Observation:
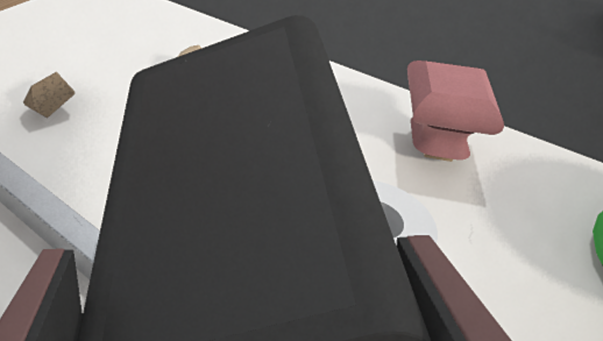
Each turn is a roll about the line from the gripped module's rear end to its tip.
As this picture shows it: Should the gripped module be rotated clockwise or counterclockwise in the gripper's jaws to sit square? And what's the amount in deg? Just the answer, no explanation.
19° clockwise
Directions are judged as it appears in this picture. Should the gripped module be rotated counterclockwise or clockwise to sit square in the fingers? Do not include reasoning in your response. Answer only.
clockwise
